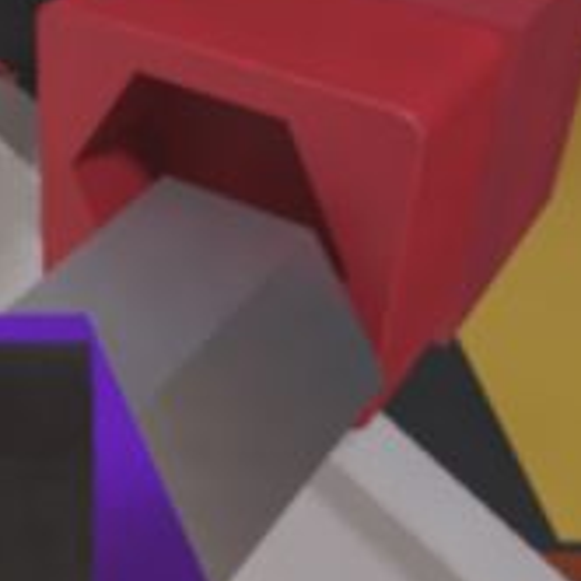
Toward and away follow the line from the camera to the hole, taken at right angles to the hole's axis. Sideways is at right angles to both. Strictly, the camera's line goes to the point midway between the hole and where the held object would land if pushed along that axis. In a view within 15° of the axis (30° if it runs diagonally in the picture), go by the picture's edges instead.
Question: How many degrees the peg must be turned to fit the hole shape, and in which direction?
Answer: 3° clockwise

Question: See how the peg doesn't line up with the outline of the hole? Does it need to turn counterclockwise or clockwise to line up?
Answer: clockwise

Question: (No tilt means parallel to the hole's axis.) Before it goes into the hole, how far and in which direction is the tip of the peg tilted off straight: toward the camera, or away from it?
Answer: 6° toward the camera

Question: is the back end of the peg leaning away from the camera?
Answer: yes

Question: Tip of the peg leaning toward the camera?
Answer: Yes

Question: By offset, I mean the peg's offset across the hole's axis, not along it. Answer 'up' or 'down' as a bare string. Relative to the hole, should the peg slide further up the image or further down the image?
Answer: up

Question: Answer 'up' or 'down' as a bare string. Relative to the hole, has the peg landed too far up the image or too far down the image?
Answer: down

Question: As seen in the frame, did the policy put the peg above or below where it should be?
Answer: Below
